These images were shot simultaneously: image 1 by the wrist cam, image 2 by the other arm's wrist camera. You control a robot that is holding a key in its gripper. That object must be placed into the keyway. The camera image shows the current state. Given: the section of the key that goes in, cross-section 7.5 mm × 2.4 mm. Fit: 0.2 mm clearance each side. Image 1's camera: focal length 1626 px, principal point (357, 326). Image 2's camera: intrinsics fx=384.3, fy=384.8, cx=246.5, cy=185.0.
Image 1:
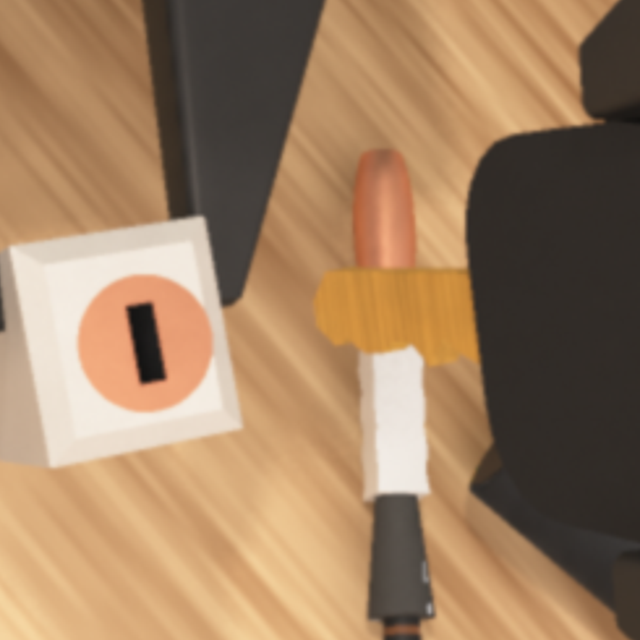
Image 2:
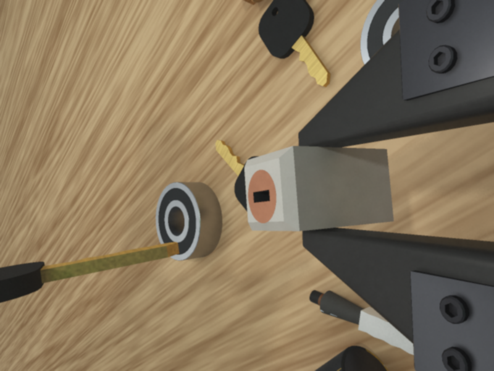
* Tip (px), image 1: (327, 311)
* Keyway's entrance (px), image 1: (146, 343)
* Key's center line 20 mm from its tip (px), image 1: (448, 319)
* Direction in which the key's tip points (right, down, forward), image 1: [-0.47, -0.04, 0.88]
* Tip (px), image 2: (177, 247)
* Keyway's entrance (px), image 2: (261, 196)
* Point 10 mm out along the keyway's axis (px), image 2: (225, 198)
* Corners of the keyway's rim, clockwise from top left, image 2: (253, 192), (269, 189), (270, 201), (253, 202)
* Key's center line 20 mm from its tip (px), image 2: (79, 267)
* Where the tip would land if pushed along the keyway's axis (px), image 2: (264, 238)
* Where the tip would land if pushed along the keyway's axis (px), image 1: (247, 326)
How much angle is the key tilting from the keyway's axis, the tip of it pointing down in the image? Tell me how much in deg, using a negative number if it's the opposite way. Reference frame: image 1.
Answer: -6
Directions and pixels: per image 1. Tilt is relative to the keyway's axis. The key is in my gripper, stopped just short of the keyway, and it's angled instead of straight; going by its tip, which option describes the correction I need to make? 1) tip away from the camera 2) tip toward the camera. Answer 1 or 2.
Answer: 1
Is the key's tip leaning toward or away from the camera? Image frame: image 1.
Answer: It's leaning toward the camera.
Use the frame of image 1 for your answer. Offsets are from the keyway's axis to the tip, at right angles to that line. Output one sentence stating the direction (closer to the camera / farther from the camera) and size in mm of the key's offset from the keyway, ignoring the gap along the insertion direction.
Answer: The key is 10 mm farther from the camera.
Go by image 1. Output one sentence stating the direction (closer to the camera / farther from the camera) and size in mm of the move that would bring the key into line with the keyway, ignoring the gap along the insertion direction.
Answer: Move it 10 mm closer to the camera.
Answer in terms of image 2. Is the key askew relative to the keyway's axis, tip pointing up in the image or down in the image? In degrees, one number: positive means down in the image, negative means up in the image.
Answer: -5
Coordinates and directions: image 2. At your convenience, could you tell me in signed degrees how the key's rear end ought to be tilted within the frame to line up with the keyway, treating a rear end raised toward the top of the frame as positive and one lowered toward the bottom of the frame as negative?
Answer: +5°
